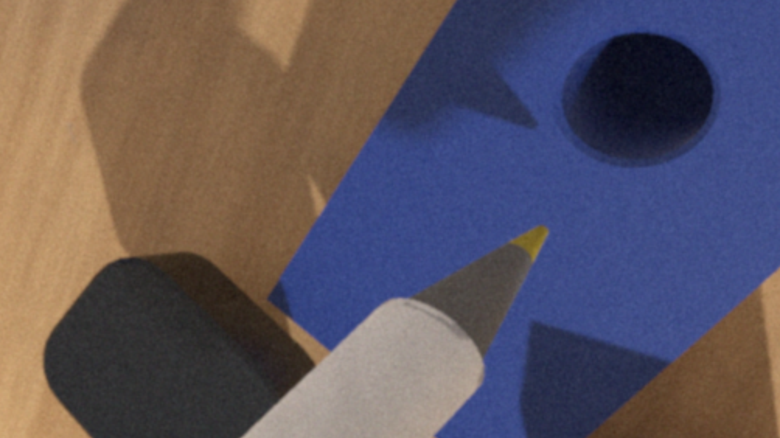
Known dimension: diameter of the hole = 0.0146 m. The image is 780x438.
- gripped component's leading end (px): (543, 229)
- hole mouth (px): (631, 98)
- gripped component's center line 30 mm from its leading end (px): (380, 393)
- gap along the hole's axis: 11.6 mm
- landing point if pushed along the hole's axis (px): (575, 198)
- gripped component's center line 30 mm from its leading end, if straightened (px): (431, 333)
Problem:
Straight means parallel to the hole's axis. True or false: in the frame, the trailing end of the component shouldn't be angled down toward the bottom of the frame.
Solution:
True
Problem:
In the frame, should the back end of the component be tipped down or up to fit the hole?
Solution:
up
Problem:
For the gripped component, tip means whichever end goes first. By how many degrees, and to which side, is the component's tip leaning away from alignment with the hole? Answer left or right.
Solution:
8 degrees, right
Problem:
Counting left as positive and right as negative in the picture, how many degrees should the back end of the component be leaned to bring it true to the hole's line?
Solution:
-8°
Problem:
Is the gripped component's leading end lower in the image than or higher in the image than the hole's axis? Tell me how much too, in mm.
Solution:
lower, 13.1 mm
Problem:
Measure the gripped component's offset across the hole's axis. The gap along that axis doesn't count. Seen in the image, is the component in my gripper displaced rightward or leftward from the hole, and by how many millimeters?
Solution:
Leftward, 2.4 mm
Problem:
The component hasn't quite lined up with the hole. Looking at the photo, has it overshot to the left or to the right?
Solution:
It has overshot to the left.
